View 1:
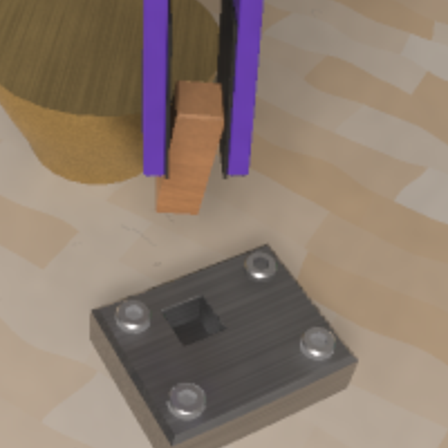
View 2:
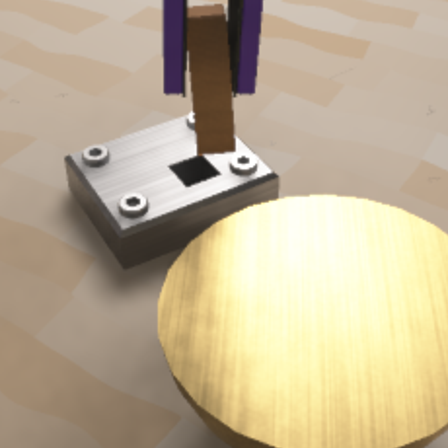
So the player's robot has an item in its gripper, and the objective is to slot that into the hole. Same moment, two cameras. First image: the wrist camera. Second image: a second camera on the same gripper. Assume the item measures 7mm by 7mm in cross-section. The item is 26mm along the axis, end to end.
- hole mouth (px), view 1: (193, 319)
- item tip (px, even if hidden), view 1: (176, 197)
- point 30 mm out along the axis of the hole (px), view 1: (213, 198)
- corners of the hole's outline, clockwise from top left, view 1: (161, 310), (202, 295), (225, 328), (184, 345)
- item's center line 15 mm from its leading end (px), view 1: (189, 144)
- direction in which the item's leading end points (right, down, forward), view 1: [-0.10, 0.59, 0.80]
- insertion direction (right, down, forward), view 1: [-0.05, 0.73, 0.68]
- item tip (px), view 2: (215, 146)
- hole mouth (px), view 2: (194, 170)
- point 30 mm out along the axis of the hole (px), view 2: (190, 45)
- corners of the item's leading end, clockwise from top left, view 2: (198, 140), (231, 137), (233, 152), (199, 155)
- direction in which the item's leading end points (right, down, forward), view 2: [0.10, 0.93, 0.35]
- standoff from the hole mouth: 16 mm
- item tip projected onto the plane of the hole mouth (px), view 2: (216, 211)
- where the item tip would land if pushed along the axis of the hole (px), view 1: (169, 259)
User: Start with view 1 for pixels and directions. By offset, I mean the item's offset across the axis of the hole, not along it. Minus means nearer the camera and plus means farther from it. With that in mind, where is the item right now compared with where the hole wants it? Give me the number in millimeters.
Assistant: +13 mm
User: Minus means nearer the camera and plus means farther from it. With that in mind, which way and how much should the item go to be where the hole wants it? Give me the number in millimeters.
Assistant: -13 mm
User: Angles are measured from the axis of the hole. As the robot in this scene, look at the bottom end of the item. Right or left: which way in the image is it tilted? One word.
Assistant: left
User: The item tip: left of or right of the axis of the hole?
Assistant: left
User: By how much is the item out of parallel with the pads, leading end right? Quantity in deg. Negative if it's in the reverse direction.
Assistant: -5.9
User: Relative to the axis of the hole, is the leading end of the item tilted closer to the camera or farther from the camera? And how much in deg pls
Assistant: 10.0° farther
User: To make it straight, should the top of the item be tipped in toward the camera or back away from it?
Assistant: It should be tipped 10.0 degrees back away from the camera.
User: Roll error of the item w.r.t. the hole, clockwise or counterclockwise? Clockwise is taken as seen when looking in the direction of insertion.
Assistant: clockwise
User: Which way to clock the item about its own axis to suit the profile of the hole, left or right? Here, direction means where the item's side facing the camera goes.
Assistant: right
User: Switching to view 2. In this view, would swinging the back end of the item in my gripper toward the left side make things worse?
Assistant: Yes
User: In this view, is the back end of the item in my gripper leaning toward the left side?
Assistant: Yes
